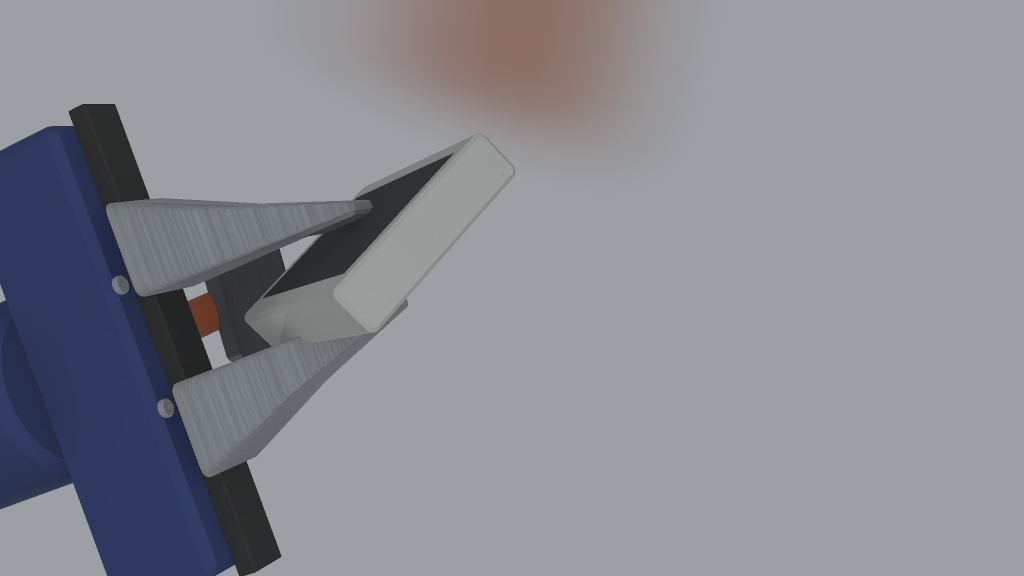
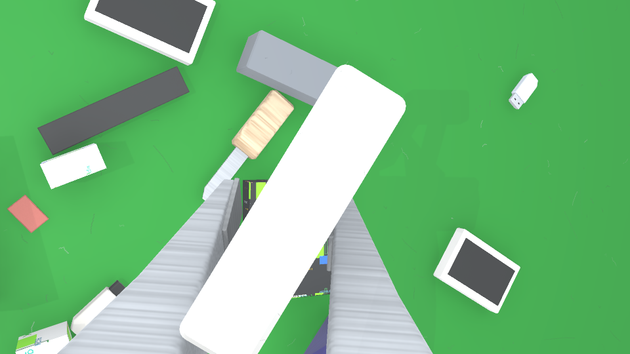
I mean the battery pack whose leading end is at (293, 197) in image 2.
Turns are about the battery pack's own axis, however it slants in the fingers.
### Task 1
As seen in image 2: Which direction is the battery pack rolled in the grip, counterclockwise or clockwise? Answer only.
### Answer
Clockwise
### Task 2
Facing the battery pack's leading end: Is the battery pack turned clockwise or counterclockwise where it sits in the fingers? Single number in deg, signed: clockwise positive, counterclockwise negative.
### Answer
-27.7
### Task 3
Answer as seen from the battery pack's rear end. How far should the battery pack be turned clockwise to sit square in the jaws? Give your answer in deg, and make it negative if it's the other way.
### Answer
-27.7
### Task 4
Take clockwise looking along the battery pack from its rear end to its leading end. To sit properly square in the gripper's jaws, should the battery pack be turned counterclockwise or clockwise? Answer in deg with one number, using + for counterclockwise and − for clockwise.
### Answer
+27.7
